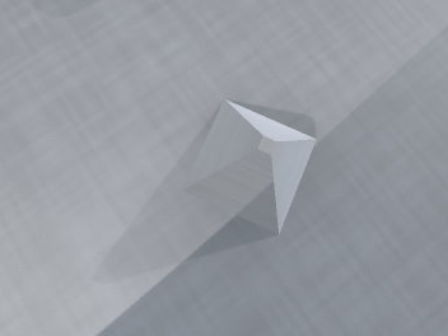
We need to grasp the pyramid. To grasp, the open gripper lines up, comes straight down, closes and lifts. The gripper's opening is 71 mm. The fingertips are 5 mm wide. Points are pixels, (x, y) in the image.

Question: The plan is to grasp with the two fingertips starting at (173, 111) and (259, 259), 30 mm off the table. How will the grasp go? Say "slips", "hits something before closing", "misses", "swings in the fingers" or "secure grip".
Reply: misses
